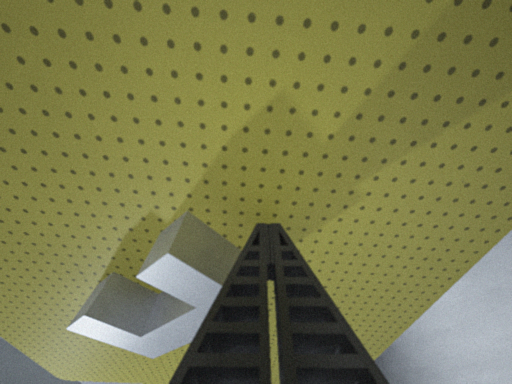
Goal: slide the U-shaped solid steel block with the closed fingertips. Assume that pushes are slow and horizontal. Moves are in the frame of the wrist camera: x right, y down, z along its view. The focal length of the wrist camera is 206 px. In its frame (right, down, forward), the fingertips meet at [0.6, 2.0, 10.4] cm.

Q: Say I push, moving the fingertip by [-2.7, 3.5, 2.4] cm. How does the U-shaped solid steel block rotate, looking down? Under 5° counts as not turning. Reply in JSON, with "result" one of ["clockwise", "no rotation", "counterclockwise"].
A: {"result": "clockwise"}
